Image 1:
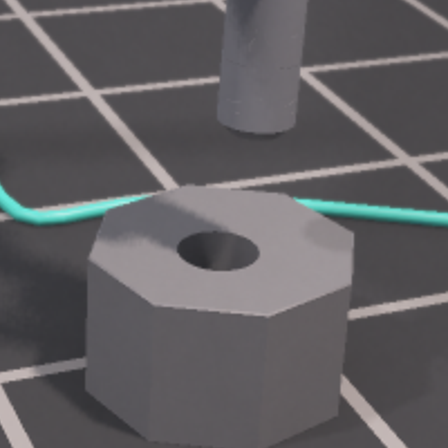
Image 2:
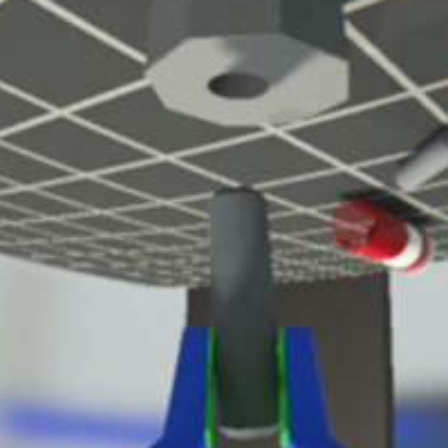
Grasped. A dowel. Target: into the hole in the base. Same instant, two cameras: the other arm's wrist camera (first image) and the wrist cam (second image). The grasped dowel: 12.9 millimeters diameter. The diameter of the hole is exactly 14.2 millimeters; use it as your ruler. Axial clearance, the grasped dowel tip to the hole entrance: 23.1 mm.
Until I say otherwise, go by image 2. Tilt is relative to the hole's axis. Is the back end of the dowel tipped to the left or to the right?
right
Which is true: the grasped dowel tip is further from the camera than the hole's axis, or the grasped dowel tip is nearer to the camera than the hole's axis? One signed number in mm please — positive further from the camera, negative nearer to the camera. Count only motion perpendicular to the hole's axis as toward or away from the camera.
4.8
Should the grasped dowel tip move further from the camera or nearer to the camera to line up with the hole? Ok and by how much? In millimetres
4.8 mm nearer
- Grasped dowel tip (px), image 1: (255, 130)
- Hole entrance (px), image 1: (218, 250)
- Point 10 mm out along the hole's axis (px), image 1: (221, 198)
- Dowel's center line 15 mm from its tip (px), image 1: (263, 43)
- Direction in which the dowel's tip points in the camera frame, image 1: [-0.08, 0.93, 0.37]
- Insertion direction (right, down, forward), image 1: [-0.06, 0.90, 0.43]
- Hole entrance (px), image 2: (238, 86)
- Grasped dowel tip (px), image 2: (237, 191)
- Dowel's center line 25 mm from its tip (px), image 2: (243, 306)
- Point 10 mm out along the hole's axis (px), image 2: (236, 128)
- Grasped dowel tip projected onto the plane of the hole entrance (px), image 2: (239, 96)
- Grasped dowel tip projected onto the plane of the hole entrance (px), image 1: (246, 254)
